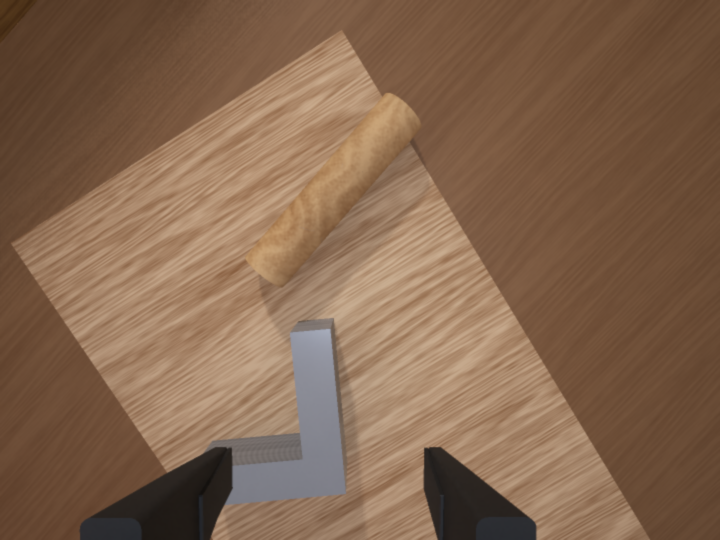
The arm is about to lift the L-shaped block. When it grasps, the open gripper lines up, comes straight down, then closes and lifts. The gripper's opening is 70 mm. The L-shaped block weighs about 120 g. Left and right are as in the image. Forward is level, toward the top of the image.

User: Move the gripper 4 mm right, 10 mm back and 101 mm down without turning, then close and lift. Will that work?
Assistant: Yes
